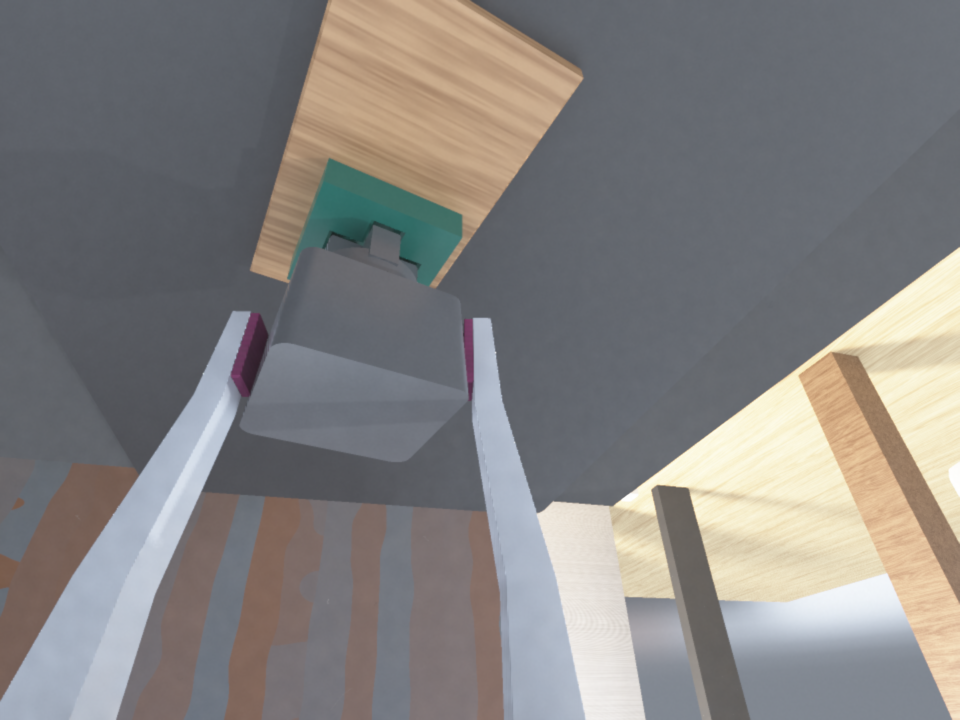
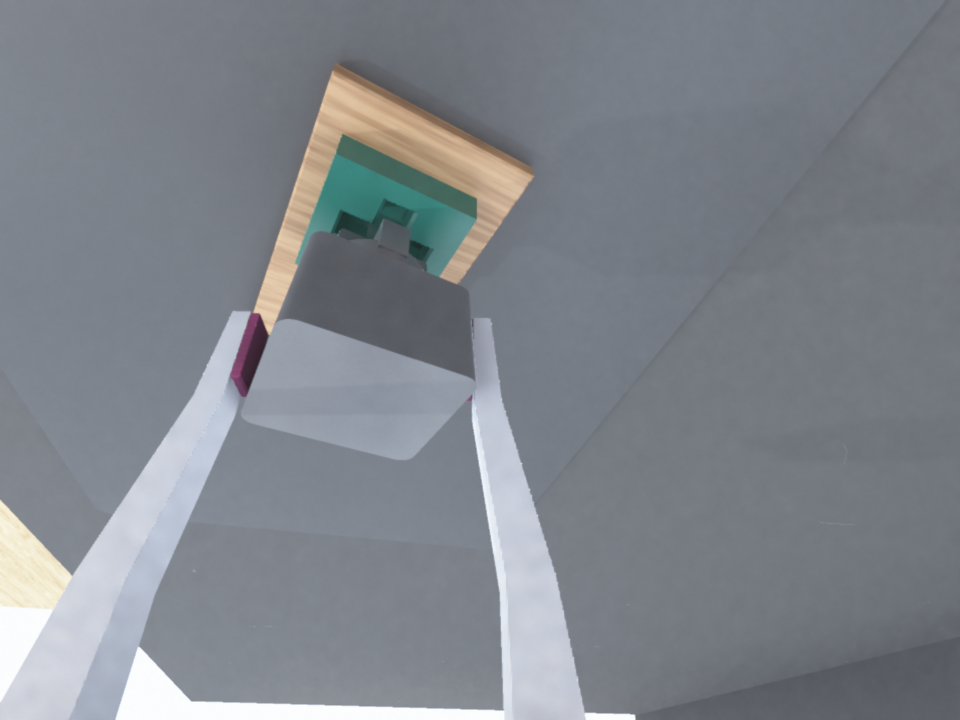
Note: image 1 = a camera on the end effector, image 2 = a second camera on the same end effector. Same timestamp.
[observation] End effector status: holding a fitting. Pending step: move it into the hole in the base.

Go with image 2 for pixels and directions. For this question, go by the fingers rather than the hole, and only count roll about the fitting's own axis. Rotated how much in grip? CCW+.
-26°
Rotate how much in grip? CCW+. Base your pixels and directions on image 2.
+26°
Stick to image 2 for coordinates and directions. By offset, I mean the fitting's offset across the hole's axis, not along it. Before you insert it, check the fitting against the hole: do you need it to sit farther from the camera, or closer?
Closer
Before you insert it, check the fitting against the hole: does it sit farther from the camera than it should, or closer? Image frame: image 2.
Farther
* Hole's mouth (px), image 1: [371, 259]
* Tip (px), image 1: [371, 259]
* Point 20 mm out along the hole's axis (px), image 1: [365, 308]
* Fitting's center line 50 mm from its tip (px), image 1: [352, 400]
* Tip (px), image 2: [380, 255]
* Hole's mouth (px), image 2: [382, 242]
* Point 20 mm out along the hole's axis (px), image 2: [374, 288]
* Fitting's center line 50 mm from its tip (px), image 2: [357, 389]
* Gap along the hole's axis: 2.8 mm
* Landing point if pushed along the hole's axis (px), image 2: [381, 249]
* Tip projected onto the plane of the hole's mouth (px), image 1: [372, 253]
